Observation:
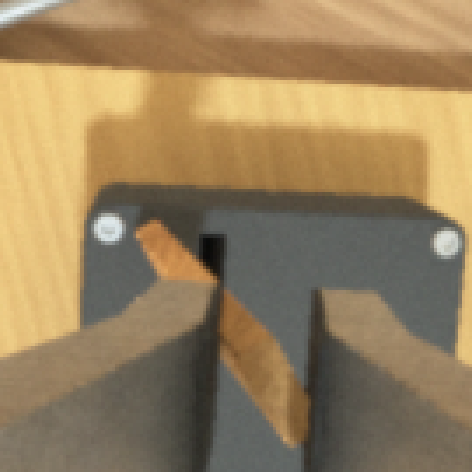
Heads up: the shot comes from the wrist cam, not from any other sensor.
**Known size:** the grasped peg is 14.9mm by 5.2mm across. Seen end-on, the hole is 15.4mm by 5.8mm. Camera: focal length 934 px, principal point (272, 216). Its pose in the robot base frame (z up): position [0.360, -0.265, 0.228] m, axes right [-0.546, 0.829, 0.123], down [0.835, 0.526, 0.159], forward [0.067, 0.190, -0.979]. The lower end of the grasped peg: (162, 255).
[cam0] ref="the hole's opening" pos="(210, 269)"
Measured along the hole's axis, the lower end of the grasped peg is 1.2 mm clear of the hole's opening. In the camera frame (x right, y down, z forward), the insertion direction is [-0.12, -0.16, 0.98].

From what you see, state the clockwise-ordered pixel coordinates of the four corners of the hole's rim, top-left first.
(199, 233), (226, 234), (222, 304), (195, 303)

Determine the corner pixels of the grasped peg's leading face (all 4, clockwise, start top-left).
(134, 232), (155, 219), (189, 277), (168, 290)

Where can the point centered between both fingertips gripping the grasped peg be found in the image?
(263, 361)

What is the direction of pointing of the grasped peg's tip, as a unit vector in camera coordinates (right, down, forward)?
[-0.29, -0.17, 0.94]

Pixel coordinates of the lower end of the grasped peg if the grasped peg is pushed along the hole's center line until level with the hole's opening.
(162, 254)

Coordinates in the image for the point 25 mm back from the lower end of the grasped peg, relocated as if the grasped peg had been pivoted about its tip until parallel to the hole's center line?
(163, 281)

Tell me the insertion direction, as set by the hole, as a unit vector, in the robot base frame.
[0.00, 0.00, -1.00]

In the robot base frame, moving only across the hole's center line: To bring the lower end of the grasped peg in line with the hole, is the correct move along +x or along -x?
-x

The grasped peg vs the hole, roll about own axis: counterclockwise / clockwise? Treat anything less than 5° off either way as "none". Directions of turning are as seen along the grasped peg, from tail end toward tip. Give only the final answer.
Counterclockwise

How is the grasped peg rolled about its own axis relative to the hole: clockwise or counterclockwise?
Counterclockwise

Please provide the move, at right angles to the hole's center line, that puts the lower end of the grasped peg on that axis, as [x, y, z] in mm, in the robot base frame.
[-2.8, 10.7, 0.0]

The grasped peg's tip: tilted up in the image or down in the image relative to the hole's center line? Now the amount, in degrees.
1° up

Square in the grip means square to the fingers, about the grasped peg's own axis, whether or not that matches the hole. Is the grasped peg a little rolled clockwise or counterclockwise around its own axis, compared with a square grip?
Counterclockwise

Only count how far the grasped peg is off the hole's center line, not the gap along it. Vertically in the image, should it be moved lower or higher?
Lower

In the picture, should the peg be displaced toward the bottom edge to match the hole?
Yes
